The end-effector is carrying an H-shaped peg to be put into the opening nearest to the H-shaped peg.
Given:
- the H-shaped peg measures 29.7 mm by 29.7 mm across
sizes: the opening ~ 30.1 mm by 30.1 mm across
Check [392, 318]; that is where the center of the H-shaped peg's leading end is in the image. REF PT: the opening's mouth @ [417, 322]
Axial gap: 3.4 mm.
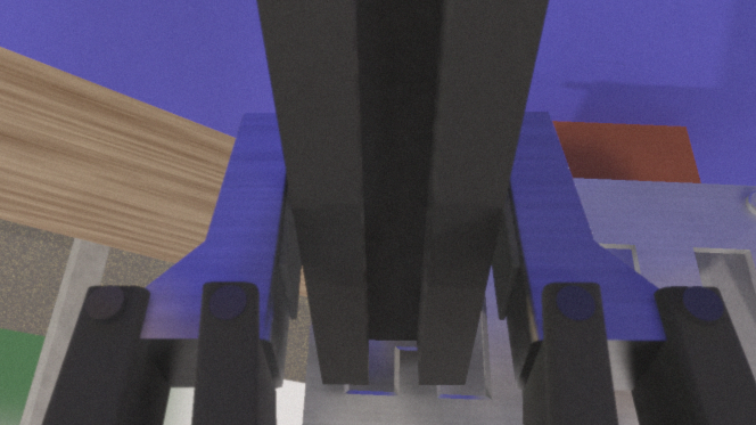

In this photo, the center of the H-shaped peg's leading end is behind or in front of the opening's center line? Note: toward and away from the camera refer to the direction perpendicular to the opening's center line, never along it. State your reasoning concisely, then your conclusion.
Leading end at [392, 318], opening at [417, 322]
Gap along the axis ≈ 3.4 mm
Pushed straight in, it lands at [391, 322]
Its miss has a component of 7.2 px toward the viewer
Scale that way ≈ 4.38 px/mm
Offset = 7.2 / 4.38 = 1.6 mm
Final answer: In front

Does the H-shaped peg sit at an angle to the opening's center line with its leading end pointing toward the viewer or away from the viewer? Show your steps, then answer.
If it were straight, the H-shaped peg would be seen about 16° from end-on
It's seen about 26° from end-on
Its rear end leans 26 - 16 = 10° away from the viewer, so its leading end points toward the viewer
Final answer: Toward

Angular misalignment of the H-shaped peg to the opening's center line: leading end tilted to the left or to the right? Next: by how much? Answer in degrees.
Right, 5°

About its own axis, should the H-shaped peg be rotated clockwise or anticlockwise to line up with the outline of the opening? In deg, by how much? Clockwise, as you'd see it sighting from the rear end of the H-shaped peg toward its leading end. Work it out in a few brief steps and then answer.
Across its leading end, its midline runs from [326, 317] to [459, 318]
Matched to the opening, that would run from [326, 316] to [459, 319]
So it's rolled about 1° anticlockwise
Final answer: Clockwise, 1°

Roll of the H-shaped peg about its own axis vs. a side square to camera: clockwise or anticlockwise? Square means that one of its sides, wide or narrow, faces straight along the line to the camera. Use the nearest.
Anticlockwise

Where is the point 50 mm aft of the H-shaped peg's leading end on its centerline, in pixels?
[394, 181]

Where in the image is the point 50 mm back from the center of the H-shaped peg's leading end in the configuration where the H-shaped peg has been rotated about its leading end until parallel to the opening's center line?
[408, 228]

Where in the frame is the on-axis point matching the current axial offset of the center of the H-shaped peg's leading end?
[418, 317]
